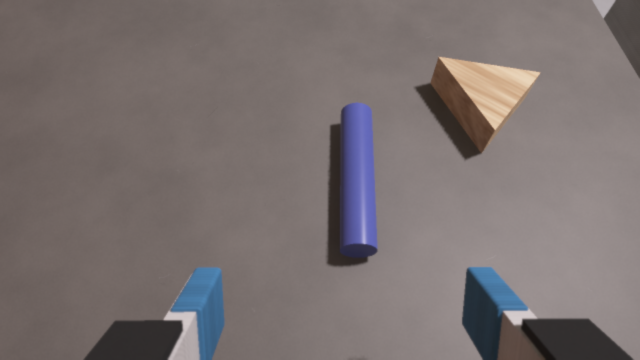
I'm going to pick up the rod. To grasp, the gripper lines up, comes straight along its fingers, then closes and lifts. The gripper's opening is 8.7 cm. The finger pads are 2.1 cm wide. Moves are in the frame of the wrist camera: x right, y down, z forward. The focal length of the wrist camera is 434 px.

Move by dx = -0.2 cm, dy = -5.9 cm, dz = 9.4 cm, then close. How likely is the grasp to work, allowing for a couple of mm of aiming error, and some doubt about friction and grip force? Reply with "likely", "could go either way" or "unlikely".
likely

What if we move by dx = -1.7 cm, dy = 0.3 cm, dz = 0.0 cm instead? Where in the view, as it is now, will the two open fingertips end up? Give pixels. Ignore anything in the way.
(176, 306) and (417, 305)

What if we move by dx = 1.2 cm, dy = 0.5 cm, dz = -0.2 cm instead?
(256, 311) and (499, 310)
